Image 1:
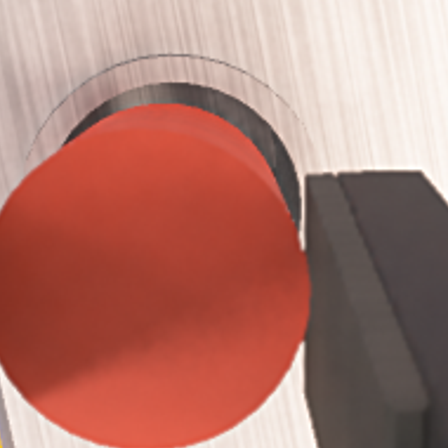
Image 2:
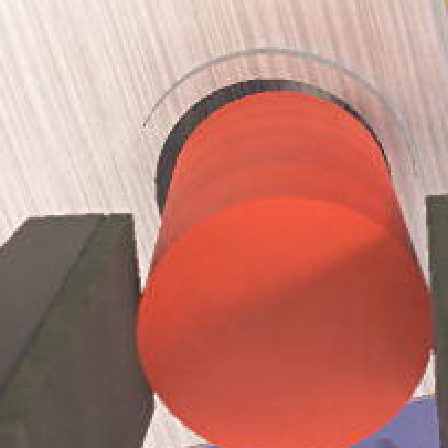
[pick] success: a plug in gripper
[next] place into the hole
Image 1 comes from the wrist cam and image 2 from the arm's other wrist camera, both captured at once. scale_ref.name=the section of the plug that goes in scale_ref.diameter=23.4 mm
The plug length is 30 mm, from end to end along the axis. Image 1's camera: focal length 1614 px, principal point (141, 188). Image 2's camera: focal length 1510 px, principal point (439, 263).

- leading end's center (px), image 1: (163, 221)
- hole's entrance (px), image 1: (173, 210)
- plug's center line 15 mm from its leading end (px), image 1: (154, 253)
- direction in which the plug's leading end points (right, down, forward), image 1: [0.06, -0.16, 0.98]
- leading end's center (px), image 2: (281, 195)
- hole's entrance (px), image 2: (274, 191)
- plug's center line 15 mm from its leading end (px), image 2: (284, 258)
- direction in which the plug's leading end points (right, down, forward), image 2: [-0.11, -0.43, 0.90]
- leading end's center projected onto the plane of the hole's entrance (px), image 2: (282, 186)
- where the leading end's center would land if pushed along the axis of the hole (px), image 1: (163, 216)
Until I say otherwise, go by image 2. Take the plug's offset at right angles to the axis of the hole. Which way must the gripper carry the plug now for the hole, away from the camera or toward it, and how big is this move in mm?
Away from the camera, 0.7 mm.
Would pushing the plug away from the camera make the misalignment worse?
No
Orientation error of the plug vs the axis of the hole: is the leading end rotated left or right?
left
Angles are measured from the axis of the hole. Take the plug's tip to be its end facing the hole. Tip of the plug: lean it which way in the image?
Right
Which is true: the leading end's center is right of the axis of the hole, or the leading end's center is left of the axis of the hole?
right
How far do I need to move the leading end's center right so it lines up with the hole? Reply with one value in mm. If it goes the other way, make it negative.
-0.8
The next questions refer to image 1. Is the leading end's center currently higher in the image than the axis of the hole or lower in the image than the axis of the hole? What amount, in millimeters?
0.6 mm lower
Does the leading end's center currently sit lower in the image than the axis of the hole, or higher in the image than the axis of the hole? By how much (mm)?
0.6 mm lower
